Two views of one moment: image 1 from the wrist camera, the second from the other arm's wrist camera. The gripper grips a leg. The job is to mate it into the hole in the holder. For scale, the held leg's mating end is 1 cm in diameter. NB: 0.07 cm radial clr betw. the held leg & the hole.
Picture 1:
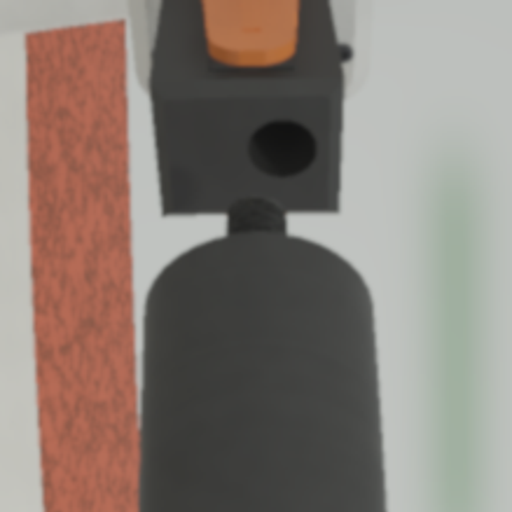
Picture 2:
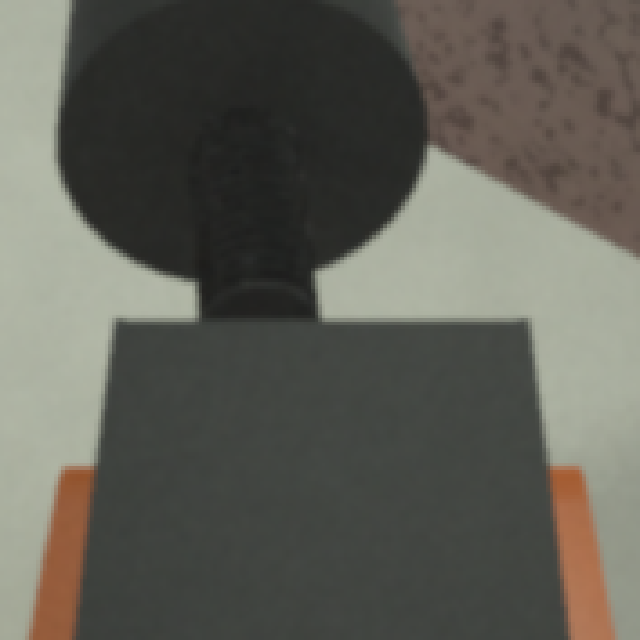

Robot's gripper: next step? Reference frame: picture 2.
Swing the leg's tail end 5.4° right, pivoting on its tip. Shift the leg 0.60 cm right and 0.47 cm to the near side. Then guide it straight in.
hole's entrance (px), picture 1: x=282, y=149
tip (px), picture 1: x=256, y=216
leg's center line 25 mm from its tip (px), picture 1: x=258, y=325
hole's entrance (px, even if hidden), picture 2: x=339, y=398
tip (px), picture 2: x=260, y=330
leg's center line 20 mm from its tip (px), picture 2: x=245, y=172
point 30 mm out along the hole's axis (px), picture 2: x=336, y=141
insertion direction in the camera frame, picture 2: [0.00, 0.64, -0.77]
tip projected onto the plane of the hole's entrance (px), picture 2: x=256, y=441
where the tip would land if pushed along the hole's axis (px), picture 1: x=255, y=179
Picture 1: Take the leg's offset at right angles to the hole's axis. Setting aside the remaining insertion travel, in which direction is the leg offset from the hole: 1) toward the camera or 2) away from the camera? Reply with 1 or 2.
2
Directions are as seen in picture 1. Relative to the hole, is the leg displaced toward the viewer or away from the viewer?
Away from the viewer
